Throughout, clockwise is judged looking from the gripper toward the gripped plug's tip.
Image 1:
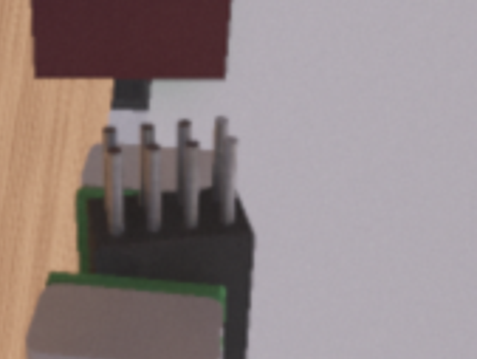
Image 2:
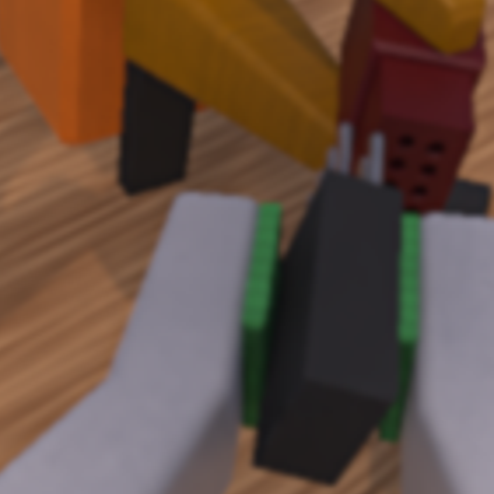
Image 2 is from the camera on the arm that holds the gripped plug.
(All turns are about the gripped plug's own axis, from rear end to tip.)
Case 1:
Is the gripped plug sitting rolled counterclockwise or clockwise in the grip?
Clockwise

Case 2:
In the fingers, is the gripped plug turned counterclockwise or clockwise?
Clockwise
